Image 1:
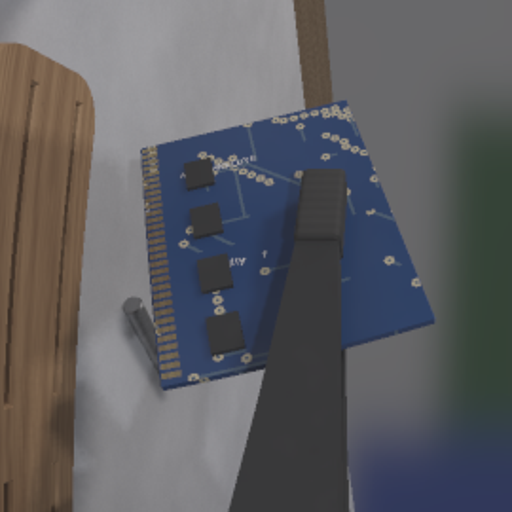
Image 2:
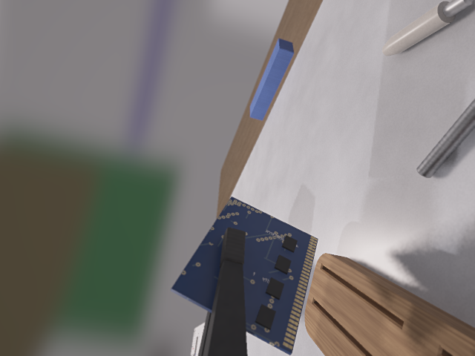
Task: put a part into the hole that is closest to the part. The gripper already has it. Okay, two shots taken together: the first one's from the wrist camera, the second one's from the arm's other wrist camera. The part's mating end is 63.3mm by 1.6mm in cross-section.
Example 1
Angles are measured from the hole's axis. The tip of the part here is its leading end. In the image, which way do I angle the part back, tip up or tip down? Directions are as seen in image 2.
Tip up
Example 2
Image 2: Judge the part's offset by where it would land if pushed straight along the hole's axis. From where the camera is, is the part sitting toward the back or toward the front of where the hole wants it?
back
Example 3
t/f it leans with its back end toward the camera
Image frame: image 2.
false
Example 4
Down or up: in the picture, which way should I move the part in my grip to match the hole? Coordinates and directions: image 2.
up
